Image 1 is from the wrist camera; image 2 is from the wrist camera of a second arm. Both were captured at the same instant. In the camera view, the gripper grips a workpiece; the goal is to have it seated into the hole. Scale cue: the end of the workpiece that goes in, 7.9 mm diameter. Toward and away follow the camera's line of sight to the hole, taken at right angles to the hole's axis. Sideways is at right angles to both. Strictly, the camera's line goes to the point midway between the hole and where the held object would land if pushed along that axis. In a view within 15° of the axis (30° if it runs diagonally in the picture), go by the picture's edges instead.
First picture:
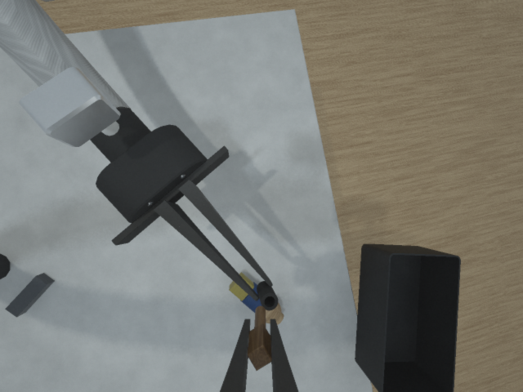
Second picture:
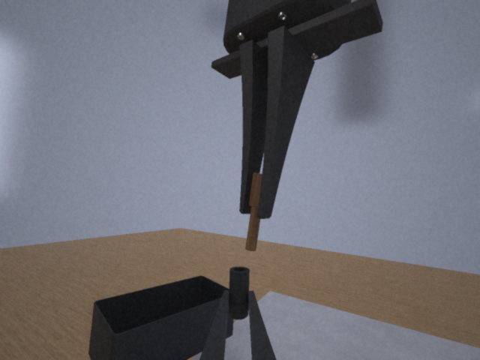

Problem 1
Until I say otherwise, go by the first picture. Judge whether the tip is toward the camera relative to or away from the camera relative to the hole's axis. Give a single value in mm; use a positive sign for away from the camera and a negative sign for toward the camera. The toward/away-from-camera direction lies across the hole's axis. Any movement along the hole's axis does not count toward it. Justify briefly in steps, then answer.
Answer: The first picture: tip at (260, 311), hole at (269, 301)
The second picture: tip at (250, 249), hole at (239, 269)
Let g be the gap along the axis, d the offset away from the first picture's camera, and s the offset to the right in the first picture
s ≈ -9.5 mm
In the first picture it looks 3.0 mm out along the axis: 0.41 g + 0.91 d + 0.05 s = 3.0
In the second picture it looks 13.7 mm out along the axis: 0.96 g + 0.27 d + 0.11 s = 13.7
Solving: g = 16.4 mm, d = -3.6 mm
=> -3.6
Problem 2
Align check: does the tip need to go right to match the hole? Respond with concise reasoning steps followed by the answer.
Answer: Tip at (260, 311), hole at (269, 301)
Gap along the axis ≈ 16.4 mm
Pushed straight in, it lands at (257, 302)
Its miss has a component of 11.5 px left
Scale that way ≈ 1.2 px/mm
Offset = 11.5 / 1.2 = 9.6 mm
=> yes
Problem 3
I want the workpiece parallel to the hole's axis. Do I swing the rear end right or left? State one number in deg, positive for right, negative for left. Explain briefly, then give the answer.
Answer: Tip at (260, 311)
50 mm back along its center line: (259, 352)
If it were straight, that would be at (272, 350)
The difference has a component of 12.5 px left
At about 1.83 px/mm, that's 12.5 / 1.83 = 6.8 mm
Its rear end leans asin(6.8 / 50) = 8° that way, so its tip points right
=> +8
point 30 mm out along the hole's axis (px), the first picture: (276, 318)
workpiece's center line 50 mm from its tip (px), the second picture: (260, 181)
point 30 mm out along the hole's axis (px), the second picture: (240, 228)
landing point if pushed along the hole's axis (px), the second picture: (250, 272)
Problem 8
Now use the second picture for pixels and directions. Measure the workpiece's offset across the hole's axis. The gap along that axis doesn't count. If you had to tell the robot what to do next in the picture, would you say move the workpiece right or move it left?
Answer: I'd say move it left.
